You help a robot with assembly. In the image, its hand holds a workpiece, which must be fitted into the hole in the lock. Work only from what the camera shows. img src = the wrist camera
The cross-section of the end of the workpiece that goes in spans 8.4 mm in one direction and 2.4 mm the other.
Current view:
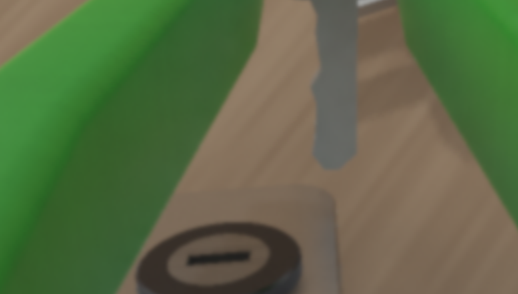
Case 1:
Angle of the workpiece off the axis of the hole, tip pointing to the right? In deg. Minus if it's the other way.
-3

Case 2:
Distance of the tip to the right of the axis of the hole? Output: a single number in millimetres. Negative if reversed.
18.5

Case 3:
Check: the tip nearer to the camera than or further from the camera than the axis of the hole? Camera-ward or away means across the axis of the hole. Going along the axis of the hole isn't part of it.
further

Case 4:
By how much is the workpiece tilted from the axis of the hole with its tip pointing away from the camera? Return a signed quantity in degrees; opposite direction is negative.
10

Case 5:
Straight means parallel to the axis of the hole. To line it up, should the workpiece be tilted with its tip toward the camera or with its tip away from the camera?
Tilt it 10° with its tip toward the camera.

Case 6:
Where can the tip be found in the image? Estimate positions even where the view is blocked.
(331, 165)

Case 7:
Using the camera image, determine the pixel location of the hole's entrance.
(218, 258)

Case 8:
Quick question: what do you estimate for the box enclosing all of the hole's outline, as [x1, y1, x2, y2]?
[185, 250, 251, 266]

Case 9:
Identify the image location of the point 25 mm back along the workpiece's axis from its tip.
(330, 29)

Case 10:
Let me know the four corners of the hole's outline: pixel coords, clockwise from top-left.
(188, 255), (251, 250), (249, 261), (185, 266)

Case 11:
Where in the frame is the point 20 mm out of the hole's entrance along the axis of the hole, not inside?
(204, 124)

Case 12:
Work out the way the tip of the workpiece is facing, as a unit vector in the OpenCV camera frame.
[0.00, 0.94, 0.35]

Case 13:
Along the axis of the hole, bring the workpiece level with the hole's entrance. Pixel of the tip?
(332, 178)

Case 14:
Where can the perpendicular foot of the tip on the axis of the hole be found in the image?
(217, 244)
